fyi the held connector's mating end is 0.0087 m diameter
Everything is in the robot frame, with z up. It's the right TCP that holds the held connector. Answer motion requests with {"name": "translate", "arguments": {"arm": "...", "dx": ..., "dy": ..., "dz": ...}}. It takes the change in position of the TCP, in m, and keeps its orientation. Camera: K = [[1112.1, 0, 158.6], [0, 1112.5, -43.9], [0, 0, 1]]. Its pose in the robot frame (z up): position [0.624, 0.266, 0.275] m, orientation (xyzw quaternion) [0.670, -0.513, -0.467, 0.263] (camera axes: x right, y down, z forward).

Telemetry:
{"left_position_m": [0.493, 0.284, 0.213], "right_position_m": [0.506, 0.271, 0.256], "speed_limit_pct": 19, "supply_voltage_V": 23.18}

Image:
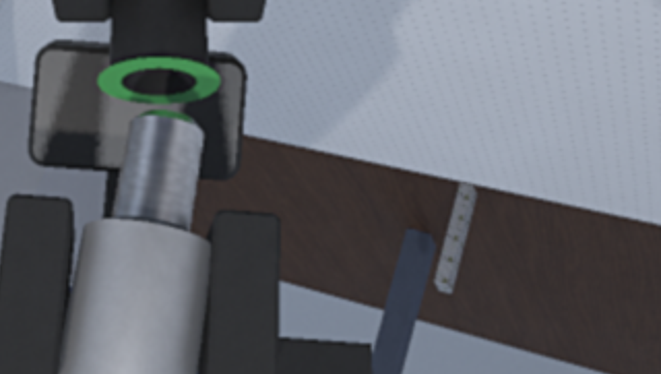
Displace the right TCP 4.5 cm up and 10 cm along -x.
{"name": "translate", "arguments": {"arm": "right", "dx": -0.100, "dy": 0.000, "dz": 0.045}}
